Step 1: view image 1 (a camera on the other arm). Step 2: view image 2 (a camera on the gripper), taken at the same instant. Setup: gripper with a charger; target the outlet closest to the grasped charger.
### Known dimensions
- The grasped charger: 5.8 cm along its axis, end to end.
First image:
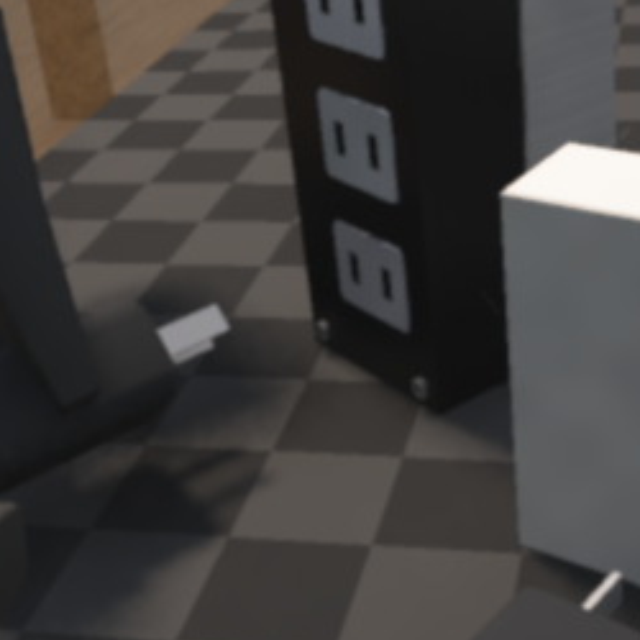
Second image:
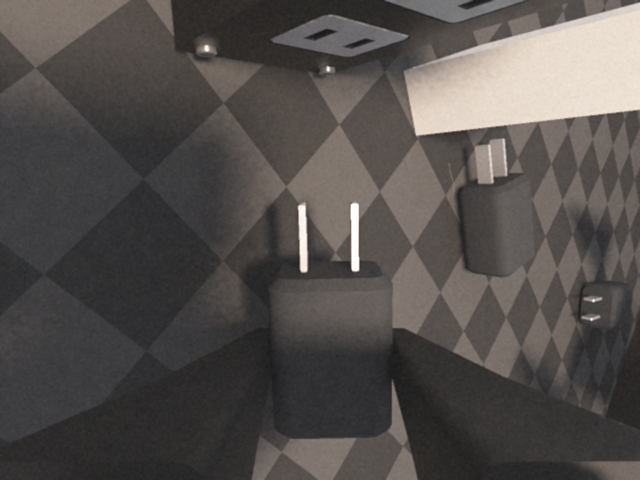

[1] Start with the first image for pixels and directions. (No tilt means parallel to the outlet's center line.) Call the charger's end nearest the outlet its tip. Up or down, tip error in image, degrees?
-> Up 2°
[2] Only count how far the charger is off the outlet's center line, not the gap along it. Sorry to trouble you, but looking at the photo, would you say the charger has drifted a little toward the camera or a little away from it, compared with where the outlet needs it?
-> away
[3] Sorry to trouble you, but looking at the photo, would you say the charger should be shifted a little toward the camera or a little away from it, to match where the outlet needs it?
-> toward
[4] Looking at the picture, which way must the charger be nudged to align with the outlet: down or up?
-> Down
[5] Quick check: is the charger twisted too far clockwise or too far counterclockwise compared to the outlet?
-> counterclockwise
